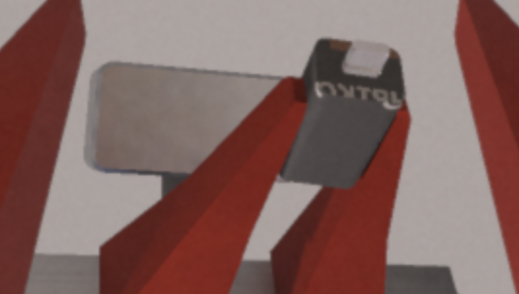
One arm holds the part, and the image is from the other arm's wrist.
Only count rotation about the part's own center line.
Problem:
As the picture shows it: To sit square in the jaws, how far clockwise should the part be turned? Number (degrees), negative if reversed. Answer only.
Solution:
-6
